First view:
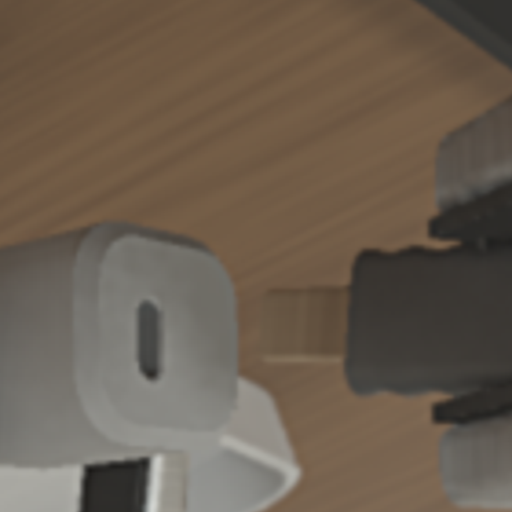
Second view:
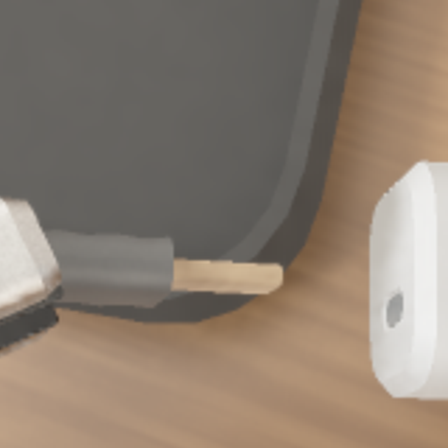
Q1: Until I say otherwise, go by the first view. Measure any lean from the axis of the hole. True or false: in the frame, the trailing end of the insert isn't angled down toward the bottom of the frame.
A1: False
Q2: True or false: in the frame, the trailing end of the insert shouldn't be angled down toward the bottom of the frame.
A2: True
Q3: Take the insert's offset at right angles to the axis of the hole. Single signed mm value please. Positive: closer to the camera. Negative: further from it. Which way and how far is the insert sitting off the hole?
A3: -2
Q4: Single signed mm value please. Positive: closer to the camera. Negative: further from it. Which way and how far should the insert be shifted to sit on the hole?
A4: 2
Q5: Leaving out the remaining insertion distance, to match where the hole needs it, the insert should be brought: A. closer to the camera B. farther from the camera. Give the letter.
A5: A
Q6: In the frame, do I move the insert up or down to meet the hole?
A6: up
